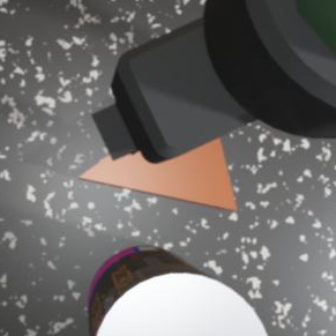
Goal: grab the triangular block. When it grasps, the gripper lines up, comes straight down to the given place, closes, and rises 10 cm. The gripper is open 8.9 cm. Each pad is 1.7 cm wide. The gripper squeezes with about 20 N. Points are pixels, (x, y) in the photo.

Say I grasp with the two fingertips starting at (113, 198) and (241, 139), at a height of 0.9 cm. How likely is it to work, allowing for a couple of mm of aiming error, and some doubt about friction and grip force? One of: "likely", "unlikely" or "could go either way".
could go either way
